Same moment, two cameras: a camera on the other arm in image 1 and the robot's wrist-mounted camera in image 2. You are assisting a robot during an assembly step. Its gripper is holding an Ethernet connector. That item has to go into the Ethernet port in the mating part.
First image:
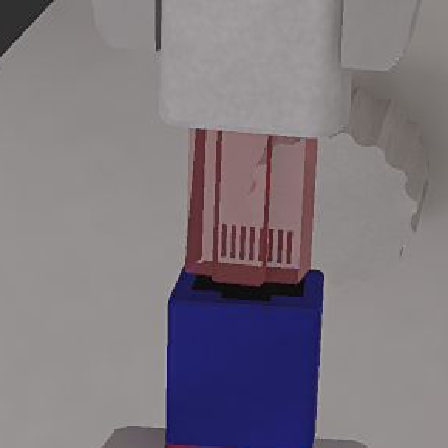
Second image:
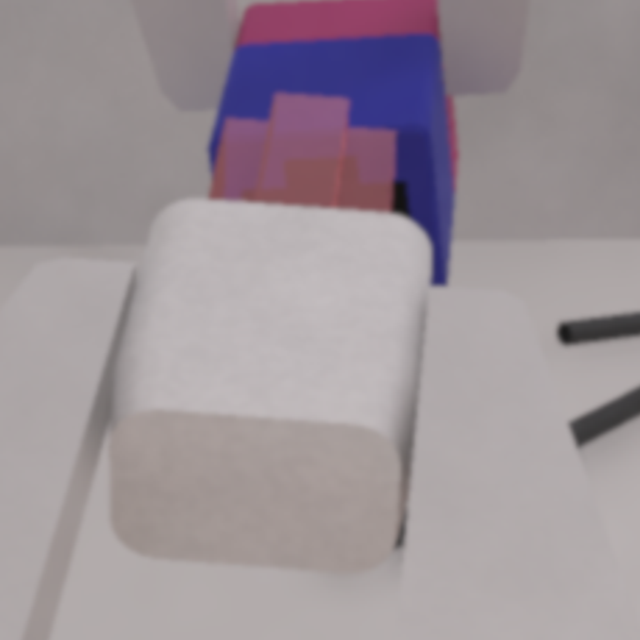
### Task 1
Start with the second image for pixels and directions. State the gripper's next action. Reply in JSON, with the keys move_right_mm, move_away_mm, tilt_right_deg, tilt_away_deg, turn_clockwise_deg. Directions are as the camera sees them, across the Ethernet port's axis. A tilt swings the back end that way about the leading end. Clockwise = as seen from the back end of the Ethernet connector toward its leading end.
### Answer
{"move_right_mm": 2.1, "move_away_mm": 6.4, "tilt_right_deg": 0, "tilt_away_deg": -2, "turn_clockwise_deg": -9}
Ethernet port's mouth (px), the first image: (249, 284)
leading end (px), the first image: (248, 272)
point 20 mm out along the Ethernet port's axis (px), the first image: (256, 96)
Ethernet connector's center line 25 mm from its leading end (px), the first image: (259, 21)
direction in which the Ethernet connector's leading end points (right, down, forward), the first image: [-0.06, 0.94, 0.33]
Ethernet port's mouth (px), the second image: (328, 228)
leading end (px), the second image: (309, 164)
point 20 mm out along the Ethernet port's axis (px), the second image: (304, 373)
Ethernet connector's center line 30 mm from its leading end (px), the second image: (267, 409)
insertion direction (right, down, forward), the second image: [0.05, -0.49, 0.87]
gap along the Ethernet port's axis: 3.3 mm
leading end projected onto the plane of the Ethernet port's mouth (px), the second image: (313, 143)
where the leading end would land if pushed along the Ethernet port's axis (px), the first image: (247, 303)
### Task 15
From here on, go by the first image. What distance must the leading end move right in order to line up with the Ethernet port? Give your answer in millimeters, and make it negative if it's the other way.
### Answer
0.1
